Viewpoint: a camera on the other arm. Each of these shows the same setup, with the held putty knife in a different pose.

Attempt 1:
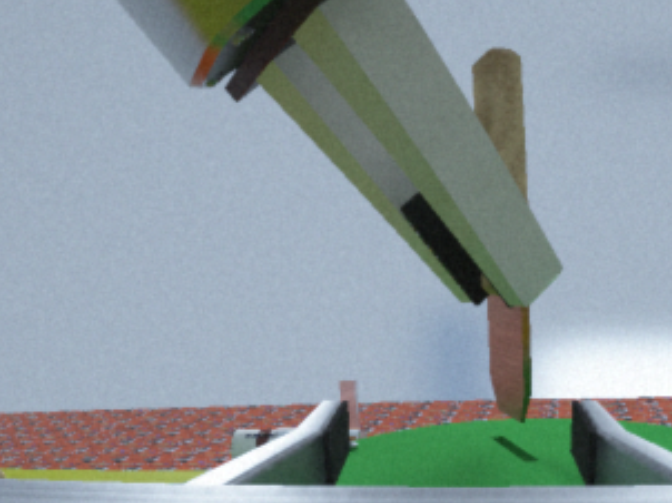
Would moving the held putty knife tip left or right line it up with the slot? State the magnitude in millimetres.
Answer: Right, 0.4 mm

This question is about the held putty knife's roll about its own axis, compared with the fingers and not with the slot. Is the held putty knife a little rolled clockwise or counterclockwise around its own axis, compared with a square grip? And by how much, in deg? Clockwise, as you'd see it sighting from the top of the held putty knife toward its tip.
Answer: Clockwise, 12 degrees

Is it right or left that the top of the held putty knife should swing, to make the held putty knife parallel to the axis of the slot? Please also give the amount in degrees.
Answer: 0 degrees

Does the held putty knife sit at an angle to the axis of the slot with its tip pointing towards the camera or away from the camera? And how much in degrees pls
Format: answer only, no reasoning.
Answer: 0 degrees

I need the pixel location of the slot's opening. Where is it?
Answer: (513, 448)

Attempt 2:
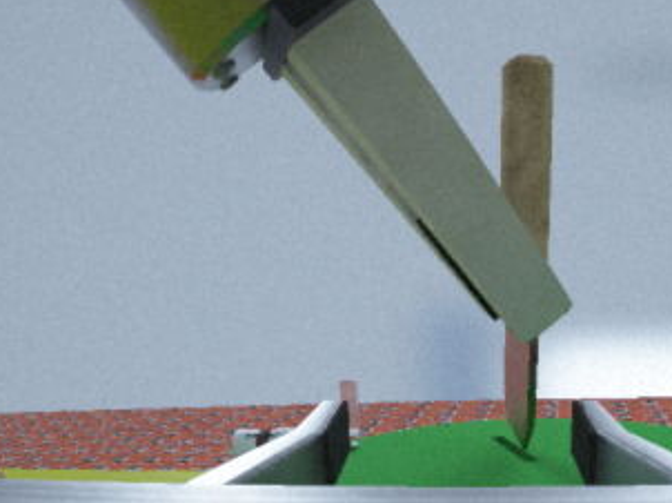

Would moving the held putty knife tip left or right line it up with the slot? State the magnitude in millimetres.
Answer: Left, 1.0 mm

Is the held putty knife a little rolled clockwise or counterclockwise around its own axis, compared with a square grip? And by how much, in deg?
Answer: Clockwise, 7 degrees

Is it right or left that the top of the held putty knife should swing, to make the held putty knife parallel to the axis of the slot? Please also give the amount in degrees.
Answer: Left, 4 degrees

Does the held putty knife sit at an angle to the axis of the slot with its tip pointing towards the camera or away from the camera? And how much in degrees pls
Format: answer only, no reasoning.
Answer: Away, 9 degrees

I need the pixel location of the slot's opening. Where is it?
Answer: (513, 448)

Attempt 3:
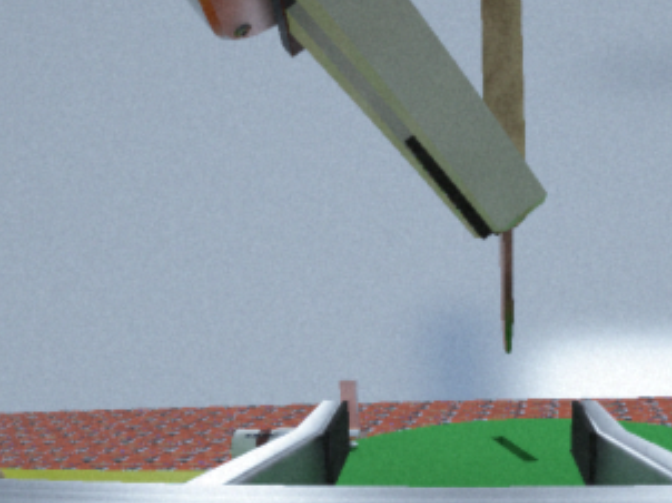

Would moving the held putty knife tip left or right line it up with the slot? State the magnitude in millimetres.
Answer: Right, 0.8 mm

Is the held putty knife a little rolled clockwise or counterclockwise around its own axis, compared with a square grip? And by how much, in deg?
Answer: Clockwise, 10 degrees

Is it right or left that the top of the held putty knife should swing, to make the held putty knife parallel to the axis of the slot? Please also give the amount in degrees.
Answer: Left, 2 degrees

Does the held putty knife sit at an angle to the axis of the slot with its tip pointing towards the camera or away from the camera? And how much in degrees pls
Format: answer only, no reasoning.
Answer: Towards, 2 degrees

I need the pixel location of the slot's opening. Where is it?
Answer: (513, 448)

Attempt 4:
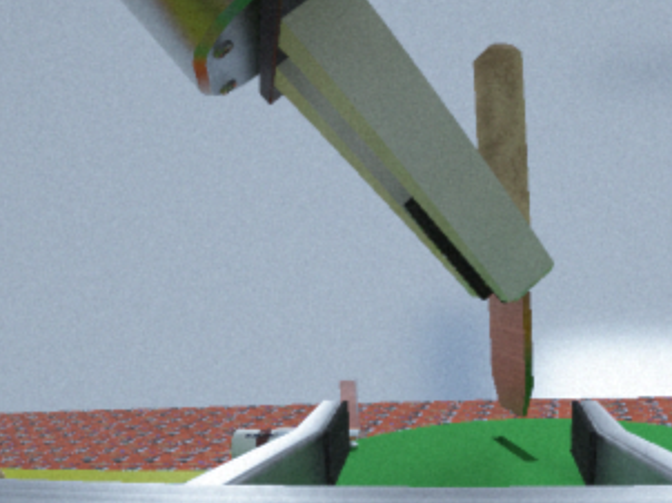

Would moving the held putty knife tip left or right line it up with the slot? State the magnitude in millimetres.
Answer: 0.0 mm

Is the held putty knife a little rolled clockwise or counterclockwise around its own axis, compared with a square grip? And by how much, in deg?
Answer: 0 degrees

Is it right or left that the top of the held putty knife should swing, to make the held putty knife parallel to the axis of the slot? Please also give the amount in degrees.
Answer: 0 degrees

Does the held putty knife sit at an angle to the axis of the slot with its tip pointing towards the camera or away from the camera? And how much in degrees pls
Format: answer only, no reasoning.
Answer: 0 degrees

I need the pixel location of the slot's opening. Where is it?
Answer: (513, 448)

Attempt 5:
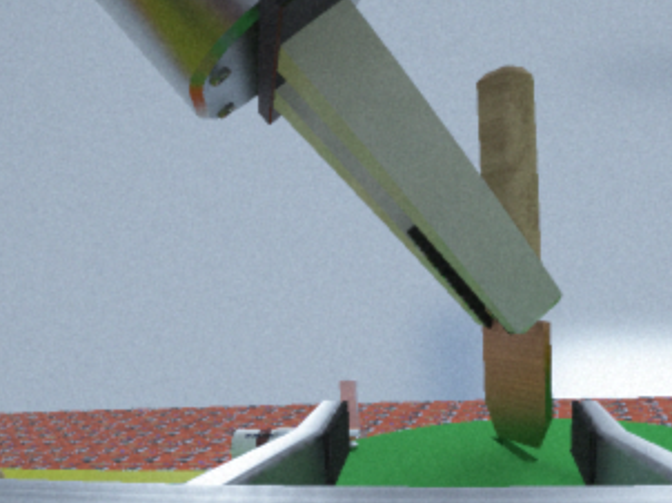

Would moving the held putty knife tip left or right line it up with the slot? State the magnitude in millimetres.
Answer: Left, 1.1 mm

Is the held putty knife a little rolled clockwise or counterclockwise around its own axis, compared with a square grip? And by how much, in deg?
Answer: Counterclockwise, 15 degrees

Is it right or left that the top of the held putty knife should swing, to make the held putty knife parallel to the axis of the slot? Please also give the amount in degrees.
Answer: 0 degrees

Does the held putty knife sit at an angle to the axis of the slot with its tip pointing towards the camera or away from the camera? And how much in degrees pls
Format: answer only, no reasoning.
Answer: 0 degrees

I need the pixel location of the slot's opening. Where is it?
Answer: (513, 448)

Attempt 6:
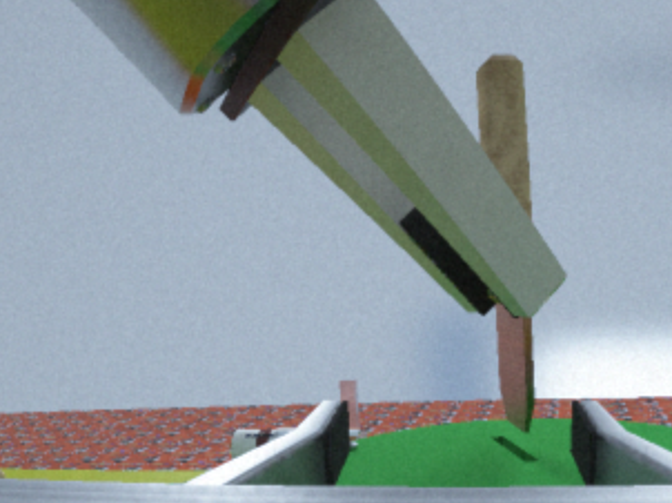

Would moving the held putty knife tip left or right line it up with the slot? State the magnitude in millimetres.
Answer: Left, 1.1 mm

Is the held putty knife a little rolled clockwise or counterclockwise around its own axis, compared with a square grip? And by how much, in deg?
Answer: Clockwise, 14 degrees

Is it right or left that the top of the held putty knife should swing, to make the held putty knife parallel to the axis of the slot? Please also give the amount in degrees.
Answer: Right, 1 degree

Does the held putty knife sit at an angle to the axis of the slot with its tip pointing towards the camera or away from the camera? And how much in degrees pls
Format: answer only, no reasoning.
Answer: Towards, 1 degree

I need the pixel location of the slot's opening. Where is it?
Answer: (513, 448)

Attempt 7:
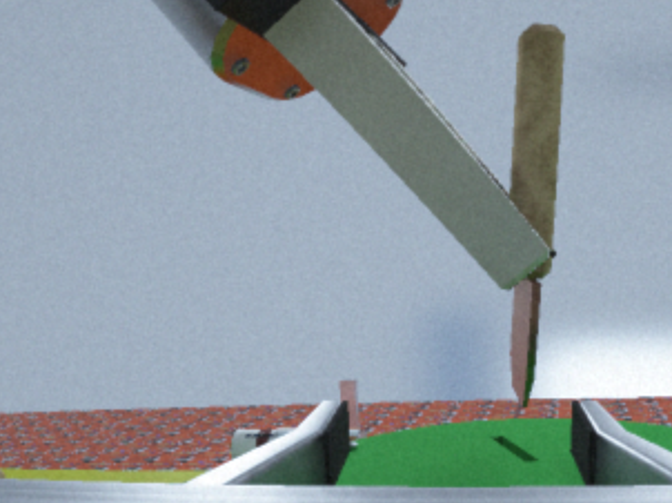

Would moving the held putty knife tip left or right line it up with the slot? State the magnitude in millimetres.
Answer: Left, 1.9 mm

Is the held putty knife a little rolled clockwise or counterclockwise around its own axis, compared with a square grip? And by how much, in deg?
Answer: Counterclockwise, 14 degrees

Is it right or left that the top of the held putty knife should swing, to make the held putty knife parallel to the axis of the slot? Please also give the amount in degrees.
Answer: Left, 6 degrees

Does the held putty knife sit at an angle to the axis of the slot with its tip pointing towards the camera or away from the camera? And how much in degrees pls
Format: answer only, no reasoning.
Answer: Away, 6 degrees

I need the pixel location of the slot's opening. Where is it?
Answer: (513, 448)

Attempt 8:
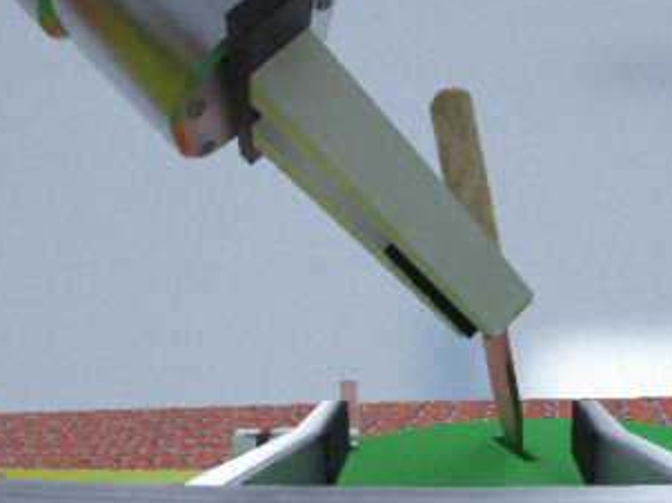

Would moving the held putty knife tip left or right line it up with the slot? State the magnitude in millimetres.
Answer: Left, 0.1 mm

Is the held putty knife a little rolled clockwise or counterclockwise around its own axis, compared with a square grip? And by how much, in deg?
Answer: Clockwise, 7 degrees

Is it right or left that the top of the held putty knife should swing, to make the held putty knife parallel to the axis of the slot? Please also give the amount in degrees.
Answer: Right, 8 degrees

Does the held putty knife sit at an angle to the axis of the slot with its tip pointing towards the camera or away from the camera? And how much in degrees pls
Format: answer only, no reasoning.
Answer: Towards, 4 degrees

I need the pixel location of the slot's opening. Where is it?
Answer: (513, 448)
